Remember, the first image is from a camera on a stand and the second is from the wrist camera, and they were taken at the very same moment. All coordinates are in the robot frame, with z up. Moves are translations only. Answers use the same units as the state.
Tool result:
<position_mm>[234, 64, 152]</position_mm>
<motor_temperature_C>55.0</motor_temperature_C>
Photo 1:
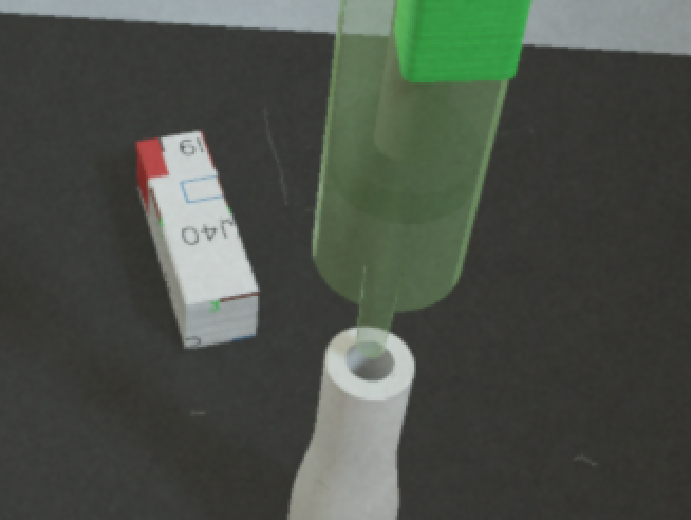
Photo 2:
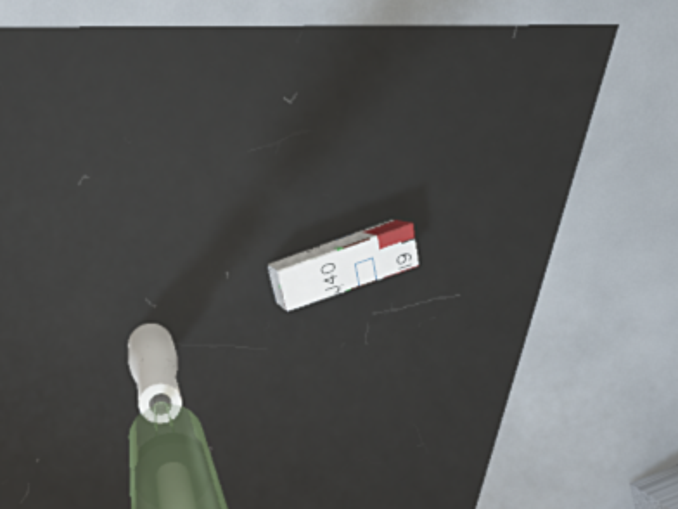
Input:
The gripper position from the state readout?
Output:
[234, 64, 152]
